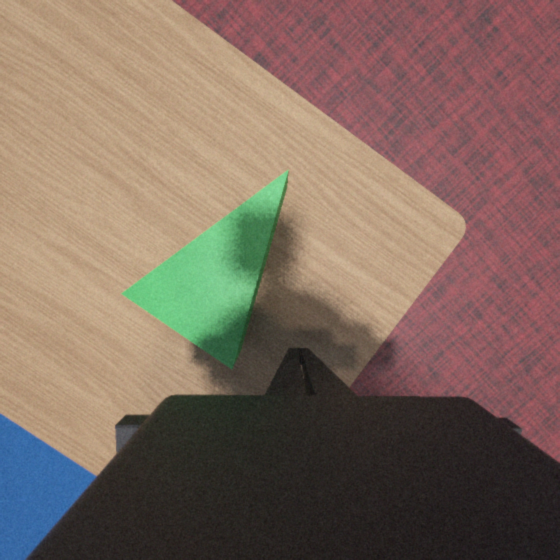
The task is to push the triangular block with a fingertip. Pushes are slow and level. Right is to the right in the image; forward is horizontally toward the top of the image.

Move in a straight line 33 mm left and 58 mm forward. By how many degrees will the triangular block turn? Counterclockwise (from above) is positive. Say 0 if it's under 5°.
21
